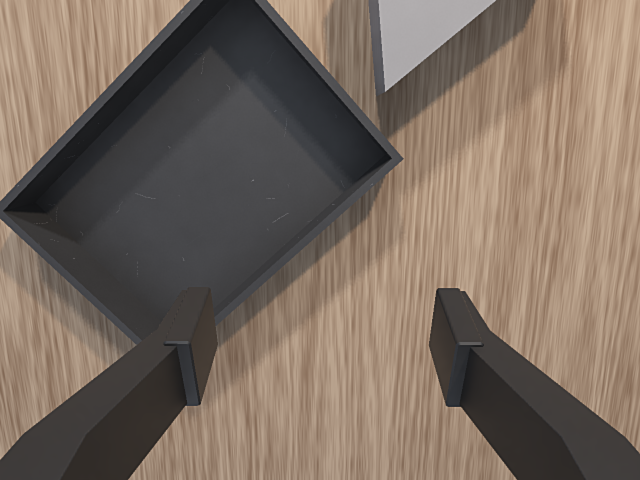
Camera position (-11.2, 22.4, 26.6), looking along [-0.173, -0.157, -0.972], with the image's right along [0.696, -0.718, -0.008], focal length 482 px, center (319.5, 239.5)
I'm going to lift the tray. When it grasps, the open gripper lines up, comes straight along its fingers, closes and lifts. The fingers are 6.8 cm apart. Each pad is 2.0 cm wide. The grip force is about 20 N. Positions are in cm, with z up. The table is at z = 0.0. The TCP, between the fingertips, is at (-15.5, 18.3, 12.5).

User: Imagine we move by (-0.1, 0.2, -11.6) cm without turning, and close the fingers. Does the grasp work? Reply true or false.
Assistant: true

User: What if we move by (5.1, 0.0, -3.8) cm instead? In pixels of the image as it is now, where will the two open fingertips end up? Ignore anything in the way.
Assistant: (327, 185) and (511, 186)

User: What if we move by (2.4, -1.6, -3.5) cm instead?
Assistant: (306, 266) and (485, 267)

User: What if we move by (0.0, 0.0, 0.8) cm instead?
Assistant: (208, 327) and (437, 328)

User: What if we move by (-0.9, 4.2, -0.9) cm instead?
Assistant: (102, 239) and (314, 239)

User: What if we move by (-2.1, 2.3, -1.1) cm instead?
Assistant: (130, 300) and (332, 301)

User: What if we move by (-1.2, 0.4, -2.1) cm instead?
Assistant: (198, 309) and (387, 310)

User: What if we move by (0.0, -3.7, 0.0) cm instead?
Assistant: (300, 391) and (509, 392)

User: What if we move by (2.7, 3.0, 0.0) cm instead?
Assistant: (200, 189) and (431, 189)
